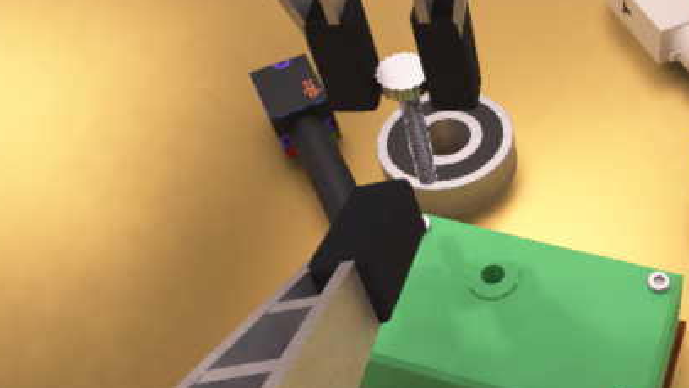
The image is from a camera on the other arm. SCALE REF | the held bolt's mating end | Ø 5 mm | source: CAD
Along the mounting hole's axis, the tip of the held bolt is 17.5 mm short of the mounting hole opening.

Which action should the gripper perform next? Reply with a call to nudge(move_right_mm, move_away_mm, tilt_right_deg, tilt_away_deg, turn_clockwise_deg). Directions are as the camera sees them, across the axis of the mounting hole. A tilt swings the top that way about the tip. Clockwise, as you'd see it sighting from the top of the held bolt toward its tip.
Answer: nudge(10.1, -21.8, -1, 2, 0)
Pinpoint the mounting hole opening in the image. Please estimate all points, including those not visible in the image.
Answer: (492, 274)
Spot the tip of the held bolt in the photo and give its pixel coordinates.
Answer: (427, 178)
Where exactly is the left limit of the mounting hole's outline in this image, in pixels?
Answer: (481, 277)
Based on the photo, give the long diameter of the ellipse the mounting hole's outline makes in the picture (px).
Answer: 24 px
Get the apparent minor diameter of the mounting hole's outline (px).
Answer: 20 px
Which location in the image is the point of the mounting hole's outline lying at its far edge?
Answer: (490, 264)
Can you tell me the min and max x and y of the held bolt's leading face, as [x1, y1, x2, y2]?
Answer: [418, 171, 437, 185]
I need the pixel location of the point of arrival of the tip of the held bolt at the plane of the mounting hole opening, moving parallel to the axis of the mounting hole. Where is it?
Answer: (439, 219)
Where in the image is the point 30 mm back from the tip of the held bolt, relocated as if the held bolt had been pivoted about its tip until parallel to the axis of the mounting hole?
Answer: (404, 93)
